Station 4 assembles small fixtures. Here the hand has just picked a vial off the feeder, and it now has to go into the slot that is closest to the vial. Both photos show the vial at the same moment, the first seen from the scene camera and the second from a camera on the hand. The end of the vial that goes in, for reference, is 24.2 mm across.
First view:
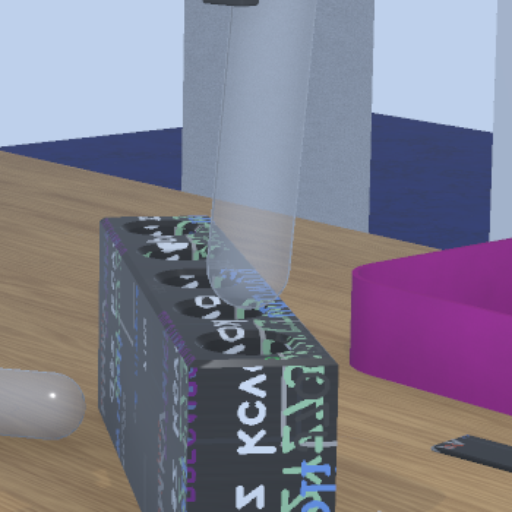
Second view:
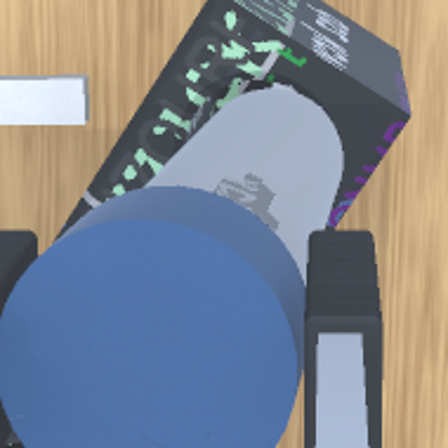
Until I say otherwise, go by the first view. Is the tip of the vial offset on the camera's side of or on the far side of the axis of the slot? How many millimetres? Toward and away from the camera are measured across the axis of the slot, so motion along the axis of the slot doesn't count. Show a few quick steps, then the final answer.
The first view: tip at (244, 307), slot at (246, 342)
The second view: tip at (279, 146), slot at (256, 152)
Let g be the gap along the axis, d the offset away from the first view's camera, and s the offset to the right in the first view
s ≈ -0.9 mm
In the first view it looks 10.0 mm out along the axis: 0.97 g + 0.24 d = 10.0
In the second view it looks -2.2 mm out along the axis: 0.25 g + 0.87 d - 0.43 s = -2.2
Solving: g = 11.9 mm, d = -6.4 mm
Answer: 6.4 mm to the camera's side
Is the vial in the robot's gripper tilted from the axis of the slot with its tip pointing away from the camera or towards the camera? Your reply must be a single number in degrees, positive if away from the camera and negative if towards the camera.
0
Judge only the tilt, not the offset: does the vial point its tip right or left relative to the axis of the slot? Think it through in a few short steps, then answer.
Tip at (244, 307)
50 mm back along its center line: (260, 137)
If it were straight, that would be at (247, 137)
The difference has a component of 13.1 px right
At about 3.48 px/mm, that's 13.1 / 3.48 = 3.8 mm
Its tail end leans asin(3.8 / 50) = 4° that way, so its tip points left
Answer: left
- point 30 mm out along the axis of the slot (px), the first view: (248, 241)
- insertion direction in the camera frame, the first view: [-0.01, 0.99, 0.12]
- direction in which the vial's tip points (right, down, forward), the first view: [-0.09, 0.99, 0.12]
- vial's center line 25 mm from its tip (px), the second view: (261, 176)
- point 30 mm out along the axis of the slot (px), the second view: (242, 196)
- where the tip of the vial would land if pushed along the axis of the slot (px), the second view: (283, 131)
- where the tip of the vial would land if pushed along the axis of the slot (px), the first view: (243, 347)
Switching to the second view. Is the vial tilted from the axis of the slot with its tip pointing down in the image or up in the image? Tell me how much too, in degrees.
3 degrees down
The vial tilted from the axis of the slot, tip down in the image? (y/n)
yes
